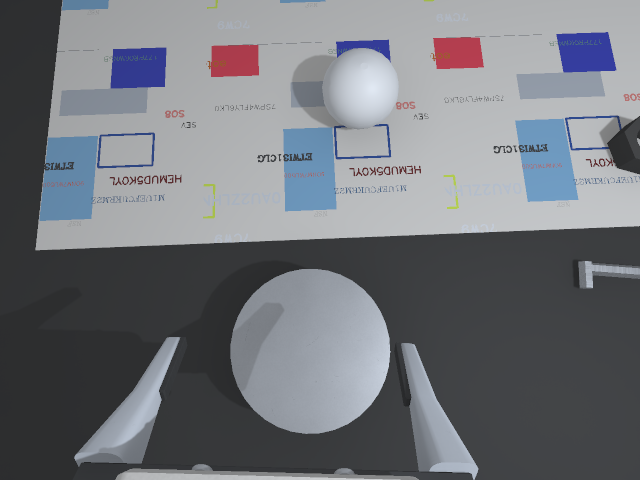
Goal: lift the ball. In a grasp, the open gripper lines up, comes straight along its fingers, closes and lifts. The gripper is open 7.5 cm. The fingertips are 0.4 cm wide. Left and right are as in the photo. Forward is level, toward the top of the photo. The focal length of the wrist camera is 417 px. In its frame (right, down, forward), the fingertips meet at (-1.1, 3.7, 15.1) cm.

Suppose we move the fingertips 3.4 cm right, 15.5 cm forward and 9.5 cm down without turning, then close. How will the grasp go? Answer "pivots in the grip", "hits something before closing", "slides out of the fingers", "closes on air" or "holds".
holds

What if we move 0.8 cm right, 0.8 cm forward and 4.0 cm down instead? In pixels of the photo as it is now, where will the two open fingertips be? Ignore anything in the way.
(232, 320) and (396, 324)

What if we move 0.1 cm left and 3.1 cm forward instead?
(190, 256) and (389, 262)
